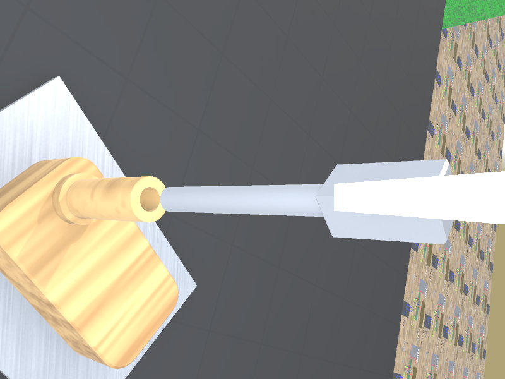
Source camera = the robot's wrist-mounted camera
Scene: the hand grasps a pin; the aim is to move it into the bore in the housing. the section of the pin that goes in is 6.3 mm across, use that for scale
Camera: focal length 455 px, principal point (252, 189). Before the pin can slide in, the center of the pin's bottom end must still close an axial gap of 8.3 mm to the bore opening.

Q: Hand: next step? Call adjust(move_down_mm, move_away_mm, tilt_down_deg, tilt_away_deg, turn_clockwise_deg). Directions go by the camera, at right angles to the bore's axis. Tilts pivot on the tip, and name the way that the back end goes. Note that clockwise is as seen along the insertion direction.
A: adjust(0.1, 0.1, 0, 0, 0)
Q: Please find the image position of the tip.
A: (169, 199)
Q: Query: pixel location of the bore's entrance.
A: (150, 199)
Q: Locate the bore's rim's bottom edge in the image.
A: (149, 211)
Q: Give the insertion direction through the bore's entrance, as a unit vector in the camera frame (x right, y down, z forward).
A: [-0.77, 0.01, 0.64]
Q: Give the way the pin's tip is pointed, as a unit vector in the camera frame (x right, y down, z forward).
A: [-0.77, 0.01, 0.64]
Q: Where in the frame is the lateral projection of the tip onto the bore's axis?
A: (170, 199)
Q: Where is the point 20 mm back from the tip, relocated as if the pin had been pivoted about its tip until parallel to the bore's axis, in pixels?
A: (226, 199)
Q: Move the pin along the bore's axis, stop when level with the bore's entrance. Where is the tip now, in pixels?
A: (149, 199)
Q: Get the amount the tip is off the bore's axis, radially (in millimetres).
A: 0.1
